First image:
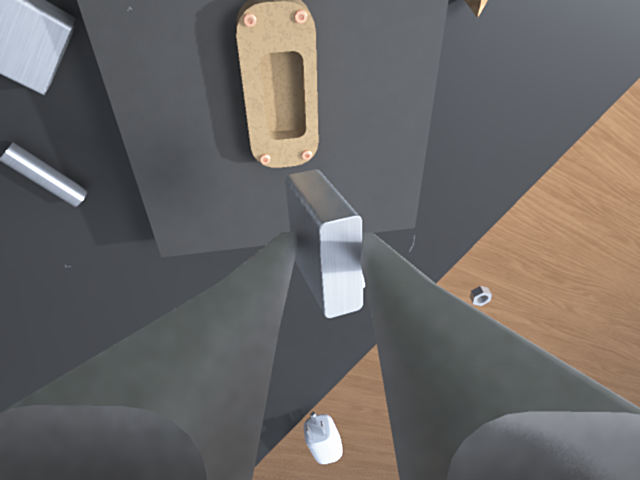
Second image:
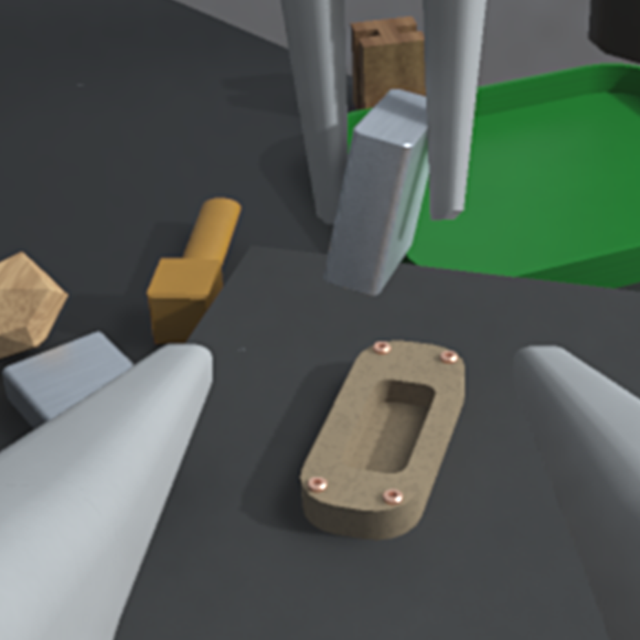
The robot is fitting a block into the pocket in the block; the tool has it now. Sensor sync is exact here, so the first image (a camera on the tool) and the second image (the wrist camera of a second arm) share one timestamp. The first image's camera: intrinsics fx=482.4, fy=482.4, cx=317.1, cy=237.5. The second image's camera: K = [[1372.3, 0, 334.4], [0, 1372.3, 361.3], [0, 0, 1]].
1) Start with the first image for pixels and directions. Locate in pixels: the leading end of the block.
(306,216)
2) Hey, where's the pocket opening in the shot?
(284,98)
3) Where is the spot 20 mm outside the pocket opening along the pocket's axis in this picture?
(289,121)
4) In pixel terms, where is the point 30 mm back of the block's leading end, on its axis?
(337,263)
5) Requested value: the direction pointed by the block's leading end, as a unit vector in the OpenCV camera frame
[-0.33, -0.49, 0.81]
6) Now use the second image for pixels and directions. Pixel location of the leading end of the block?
(369,260)
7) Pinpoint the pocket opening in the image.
(389,424)
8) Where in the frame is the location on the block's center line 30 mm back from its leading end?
(397,132)
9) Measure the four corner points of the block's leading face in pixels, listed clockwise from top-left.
(362,226), (413,241), (376,298), (320,281)
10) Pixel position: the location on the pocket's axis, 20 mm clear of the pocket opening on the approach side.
(388,360)
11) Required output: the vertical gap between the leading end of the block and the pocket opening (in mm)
58.0 mm
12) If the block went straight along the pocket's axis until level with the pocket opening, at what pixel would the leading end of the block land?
(375,464)
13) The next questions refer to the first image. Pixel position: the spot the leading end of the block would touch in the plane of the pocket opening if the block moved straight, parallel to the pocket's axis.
(288,133)
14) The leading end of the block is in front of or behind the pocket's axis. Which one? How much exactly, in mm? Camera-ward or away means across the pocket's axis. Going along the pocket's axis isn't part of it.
Behind, 16.1 mm
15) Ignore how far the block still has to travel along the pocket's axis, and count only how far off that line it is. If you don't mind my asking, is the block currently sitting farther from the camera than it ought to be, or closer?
farther
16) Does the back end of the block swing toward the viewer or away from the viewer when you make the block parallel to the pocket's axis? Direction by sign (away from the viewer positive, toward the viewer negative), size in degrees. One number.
8.0
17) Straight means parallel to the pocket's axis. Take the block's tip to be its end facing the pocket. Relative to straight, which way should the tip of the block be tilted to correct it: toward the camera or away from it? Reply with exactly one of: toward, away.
toward
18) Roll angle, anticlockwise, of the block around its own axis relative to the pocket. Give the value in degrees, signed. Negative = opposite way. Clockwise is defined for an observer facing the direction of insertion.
0.0
